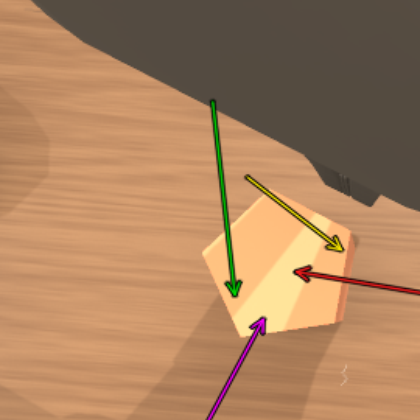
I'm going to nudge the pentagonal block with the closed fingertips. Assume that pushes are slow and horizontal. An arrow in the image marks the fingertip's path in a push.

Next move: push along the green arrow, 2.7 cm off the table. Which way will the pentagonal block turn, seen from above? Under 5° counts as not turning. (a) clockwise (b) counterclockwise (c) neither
b
